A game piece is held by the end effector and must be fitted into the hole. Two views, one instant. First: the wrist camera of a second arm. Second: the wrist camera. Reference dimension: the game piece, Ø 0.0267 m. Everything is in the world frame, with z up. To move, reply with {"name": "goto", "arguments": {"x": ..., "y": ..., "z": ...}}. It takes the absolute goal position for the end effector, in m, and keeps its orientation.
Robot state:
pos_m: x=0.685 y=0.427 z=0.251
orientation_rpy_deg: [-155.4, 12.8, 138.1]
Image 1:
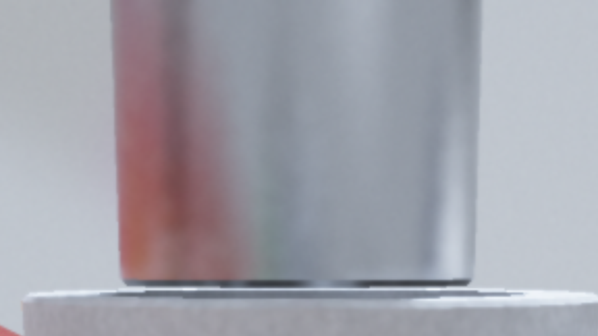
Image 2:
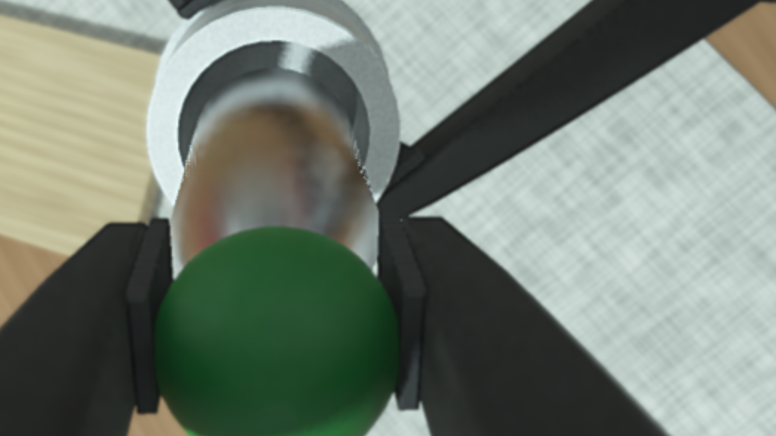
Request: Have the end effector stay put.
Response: {"name": "goto", "arguments": {"x": 0.685, "y": 0.427, "z": 0.251}}
